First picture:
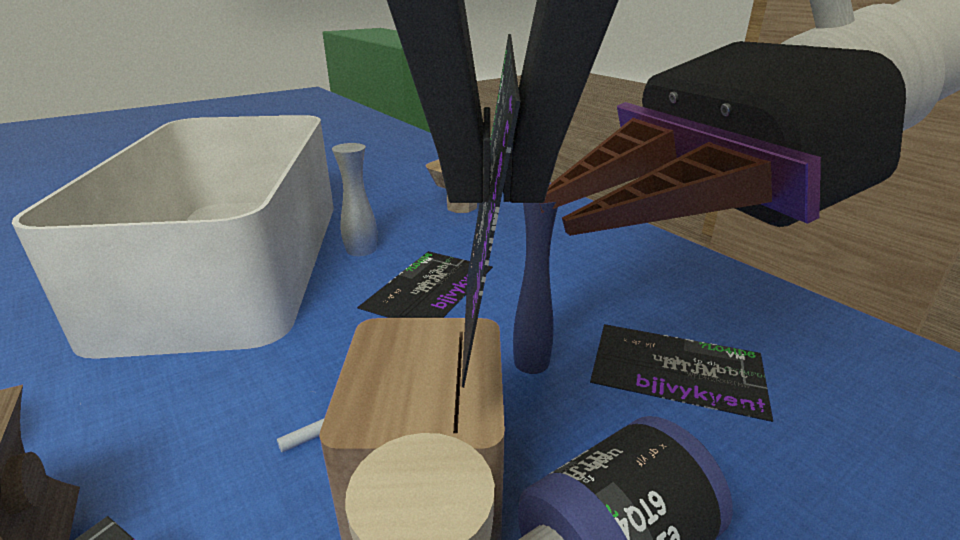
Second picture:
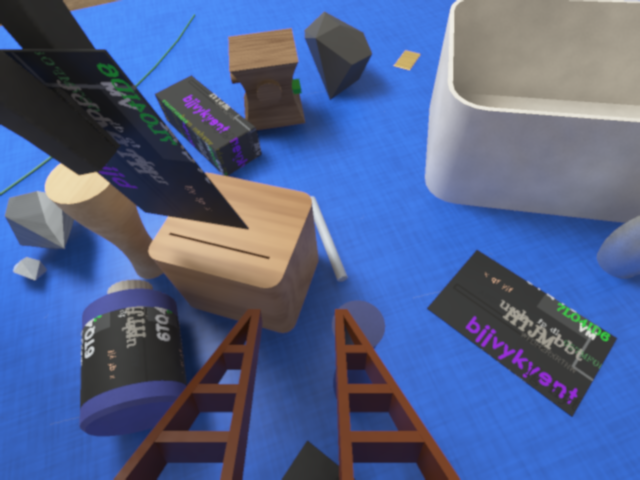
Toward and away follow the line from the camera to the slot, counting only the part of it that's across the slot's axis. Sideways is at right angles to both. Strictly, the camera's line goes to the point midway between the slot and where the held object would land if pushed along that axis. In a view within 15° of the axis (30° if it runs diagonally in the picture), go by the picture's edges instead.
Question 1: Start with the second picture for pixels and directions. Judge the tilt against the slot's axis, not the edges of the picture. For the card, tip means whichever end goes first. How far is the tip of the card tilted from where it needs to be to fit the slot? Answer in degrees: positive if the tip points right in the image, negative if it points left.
+11°
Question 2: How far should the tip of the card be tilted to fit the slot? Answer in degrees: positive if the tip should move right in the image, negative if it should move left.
-11°
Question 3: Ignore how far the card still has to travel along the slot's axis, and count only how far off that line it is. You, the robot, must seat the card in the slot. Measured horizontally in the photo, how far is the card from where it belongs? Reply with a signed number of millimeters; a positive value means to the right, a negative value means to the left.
-4.0 mm
